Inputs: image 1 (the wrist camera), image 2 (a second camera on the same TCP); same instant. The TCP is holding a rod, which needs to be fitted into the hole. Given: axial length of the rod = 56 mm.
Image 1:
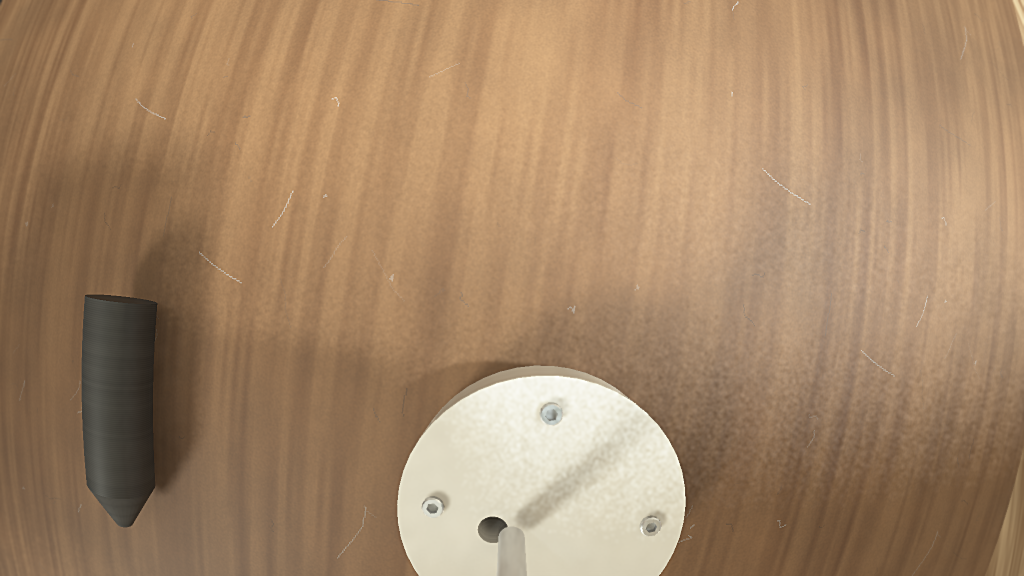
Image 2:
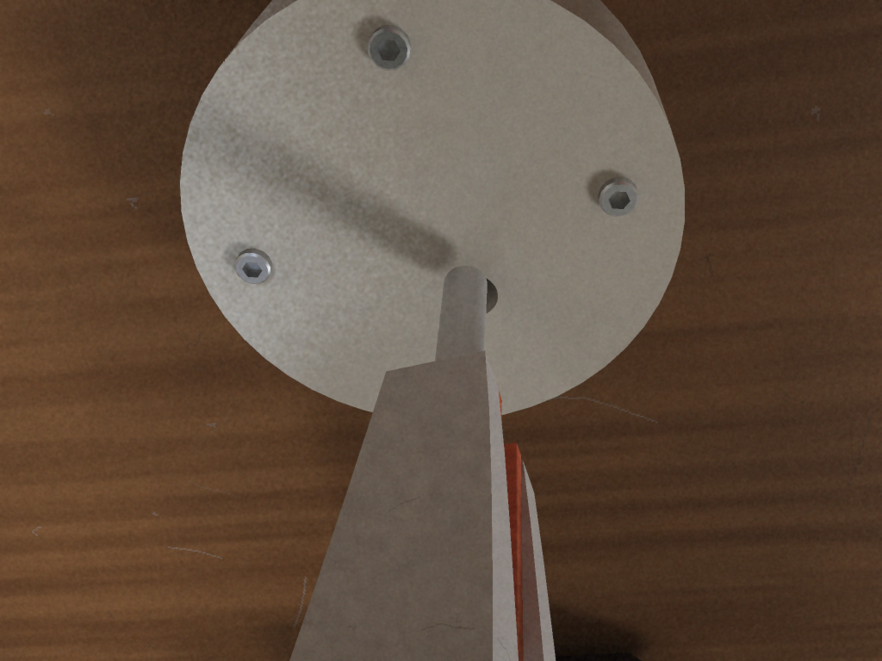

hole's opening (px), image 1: (493, 530)
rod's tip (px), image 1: (511, 537)
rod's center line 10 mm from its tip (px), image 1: (511, 560)
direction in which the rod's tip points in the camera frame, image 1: [0.00, 0.03, 1.00]
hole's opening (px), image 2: (472, 296)
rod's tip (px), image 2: (465, 284)
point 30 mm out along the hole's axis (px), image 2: (462, 453)
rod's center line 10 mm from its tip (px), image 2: (461, 330)
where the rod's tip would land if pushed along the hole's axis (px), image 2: (466, 270)
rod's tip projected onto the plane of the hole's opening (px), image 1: (511, 531)
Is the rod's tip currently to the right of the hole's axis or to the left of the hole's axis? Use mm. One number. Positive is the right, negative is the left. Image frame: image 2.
-1
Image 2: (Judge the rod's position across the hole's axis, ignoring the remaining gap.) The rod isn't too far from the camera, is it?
No, it isn't.
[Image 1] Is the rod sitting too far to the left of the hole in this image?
No
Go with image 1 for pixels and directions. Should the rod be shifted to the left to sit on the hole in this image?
Yes
